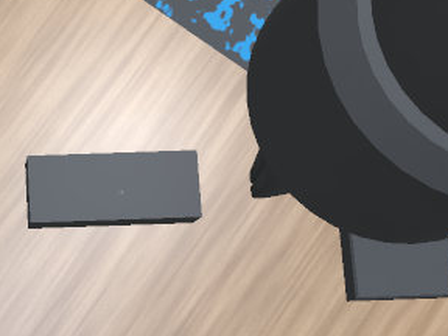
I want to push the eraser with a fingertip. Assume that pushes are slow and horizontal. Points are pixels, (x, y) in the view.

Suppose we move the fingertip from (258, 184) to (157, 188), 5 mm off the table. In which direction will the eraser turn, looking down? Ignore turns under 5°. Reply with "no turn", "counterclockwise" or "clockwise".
no turn
